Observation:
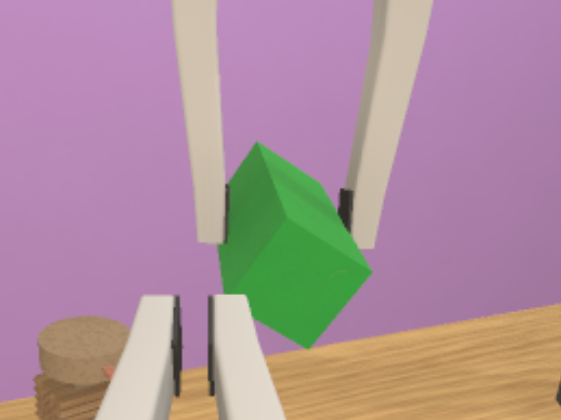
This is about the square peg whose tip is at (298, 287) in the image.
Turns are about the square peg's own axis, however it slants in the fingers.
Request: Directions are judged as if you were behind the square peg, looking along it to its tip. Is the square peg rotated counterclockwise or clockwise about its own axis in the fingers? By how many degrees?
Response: 31° counterclockwise

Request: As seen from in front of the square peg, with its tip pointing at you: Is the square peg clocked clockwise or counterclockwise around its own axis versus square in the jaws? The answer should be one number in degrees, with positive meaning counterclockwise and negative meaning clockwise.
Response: -31

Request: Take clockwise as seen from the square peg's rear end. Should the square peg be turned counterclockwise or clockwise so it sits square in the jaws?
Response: Clockwise
